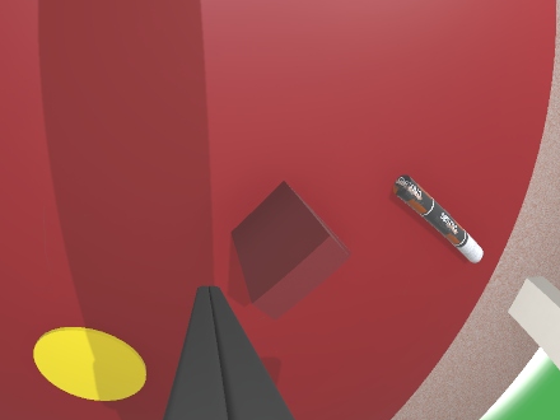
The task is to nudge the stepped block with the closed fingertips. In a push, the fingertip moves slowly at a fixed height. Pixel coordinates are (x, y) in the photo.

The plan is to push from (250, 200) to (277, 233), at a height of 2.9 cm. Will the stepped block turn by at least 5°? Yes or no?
No
